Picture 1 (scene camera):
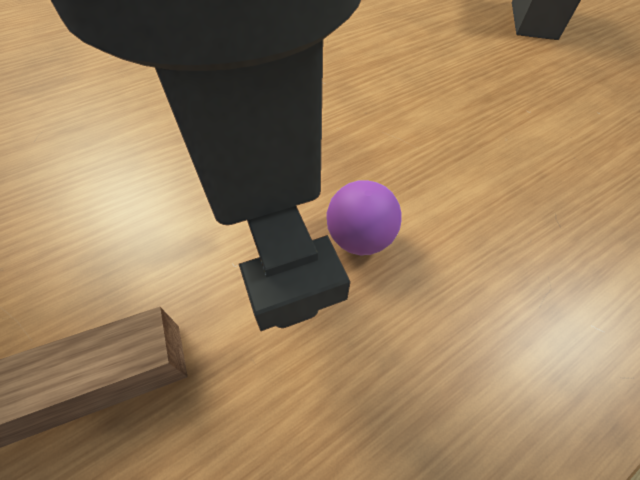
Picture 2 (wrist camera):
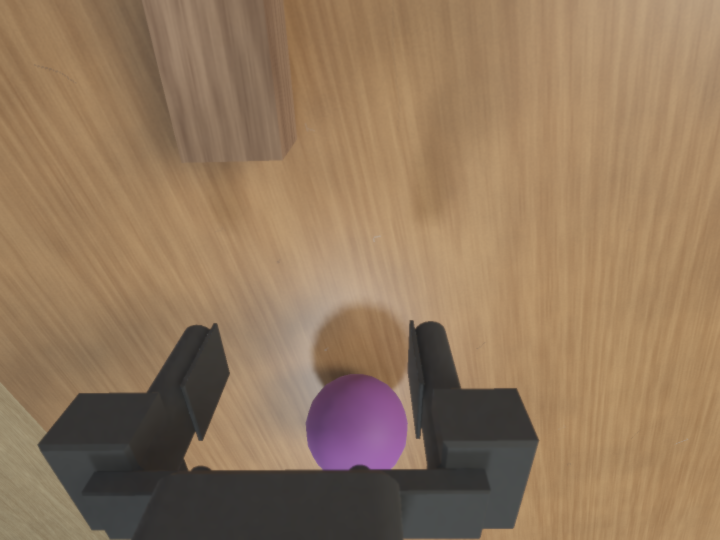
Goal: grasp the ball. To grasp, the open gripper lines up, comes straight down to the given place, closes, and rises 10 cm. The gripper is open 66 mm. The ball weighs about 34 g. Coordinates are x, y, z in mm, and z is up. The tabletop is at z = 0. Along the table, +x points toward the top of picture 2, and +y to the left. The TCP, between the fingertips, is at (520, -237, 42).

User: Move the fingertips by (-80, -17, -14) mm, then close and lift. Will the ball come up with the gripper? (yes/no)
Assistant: yes

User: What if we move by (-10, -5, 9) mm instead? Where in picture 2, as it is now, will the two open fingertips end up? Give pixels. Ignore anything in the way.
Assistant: (234, 387) and (422, 385)

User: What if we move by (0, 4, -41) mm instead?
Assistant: (243, 286) and (391, 284)

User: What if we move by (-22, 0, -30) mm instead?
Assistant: (252, 341) and (399, 339)

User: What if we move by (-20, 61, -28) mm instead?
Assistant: (114, 339) and (261, 337)

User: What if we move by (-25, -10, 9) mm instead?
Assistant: (255, 418) and (435, 416)

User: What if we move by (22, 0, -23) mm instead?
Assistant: (232, 265) and (406, 262)

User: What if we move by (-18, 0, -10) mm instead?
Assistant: (239, 367) and (403, 365)

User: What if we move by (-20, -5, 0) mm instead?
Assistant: (245, 388) and (418, 386)
